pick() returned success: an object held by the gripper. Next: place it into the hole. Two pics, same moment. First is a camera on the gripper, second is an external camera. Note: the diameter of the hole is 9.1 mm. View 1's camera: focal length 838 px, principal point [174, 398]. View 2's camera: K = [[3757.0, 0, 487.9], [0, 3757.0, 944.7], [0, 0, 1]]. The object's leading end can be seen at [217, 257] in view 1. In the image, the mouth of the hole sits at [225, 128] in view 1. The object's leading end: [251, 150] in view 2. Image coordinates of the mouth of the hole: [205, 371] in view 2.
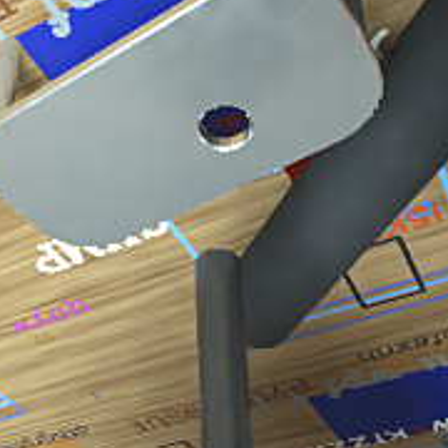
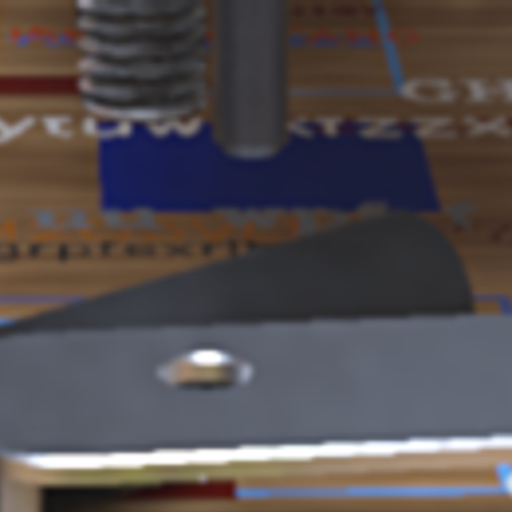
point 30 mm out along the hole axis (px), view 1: [227, 264]
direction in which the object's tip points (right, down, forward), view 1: [-0.02, -0.89, 0.45]
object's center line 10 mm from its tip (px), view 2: [250, 53]
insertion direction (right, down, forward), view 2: [-0.03, 0.87, 0.49]
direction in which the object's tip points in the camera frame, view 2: [-0.02, 0.90, 0.43]
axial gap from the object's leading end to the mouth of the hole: 21.6 mm
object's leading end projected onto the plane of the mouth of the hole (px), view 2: [251, 348]
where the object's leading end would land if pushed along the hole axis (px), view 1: [216, 164]

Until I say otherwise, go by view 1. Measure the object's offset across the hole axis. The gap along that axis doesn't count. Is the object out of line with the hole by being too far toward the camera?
No

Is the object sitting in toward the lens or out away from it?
out

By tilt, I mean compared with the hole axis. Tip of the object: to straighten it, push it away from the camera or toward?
Away

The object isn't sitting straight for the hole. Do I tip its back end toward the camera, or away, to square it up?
Toward

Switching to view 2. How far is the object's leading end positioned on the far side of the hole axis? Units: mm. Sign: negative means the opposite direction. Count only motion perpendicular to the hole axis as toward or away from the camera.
7.0
